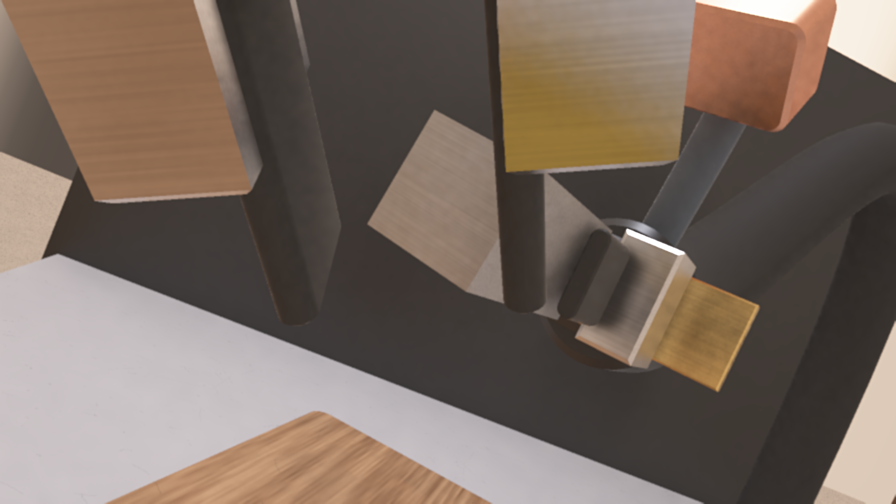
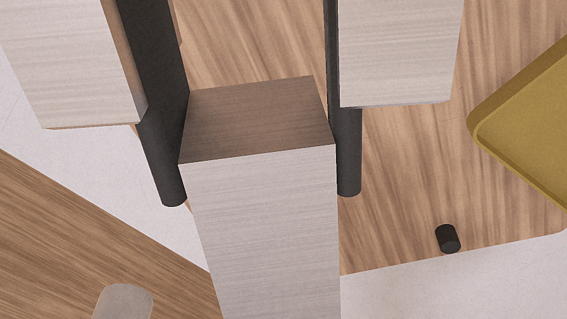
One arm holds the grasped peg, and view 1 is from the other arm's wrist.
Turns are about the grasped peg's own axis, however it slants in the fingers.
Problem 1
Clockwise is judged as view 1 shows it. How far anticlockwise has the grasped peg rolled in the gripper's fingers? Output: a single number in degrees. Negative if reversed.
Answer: -7
